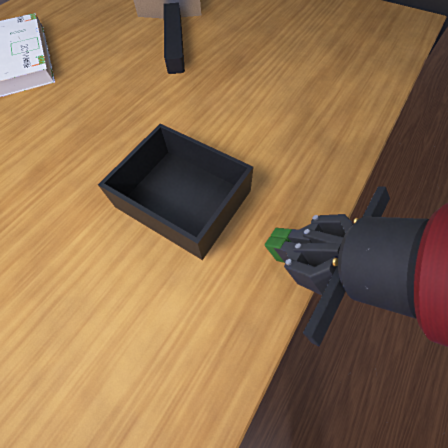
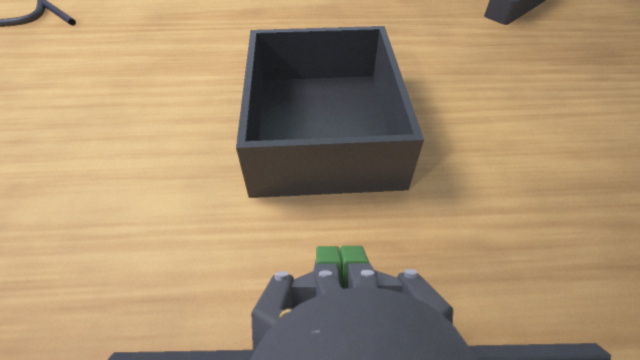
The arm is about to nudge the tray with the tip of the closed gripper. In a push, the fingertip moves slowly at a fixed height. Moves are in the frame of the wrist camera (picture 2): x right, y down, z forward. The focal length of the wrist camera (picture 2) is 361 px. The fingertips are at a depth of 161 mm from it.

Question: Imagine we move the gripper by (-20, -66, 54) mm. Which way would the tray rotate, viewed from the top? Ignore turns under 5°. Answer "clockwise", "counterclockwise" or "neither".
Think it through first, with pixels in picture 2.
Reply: The push goes from (339, 271) to (302, 138).
In picture 2, it goes mostly up.
The center of mass is at (323, 110). Projected to the push's height, it's at (323, 116).
The push's line passes left of the center of mass.
Pushing up, left of the center of mass, turns it clockwise.
Answer: clockwise

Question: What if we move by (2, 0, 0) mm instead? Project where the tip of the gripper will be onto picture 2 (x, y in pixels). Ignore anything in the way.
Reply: (344, 271)
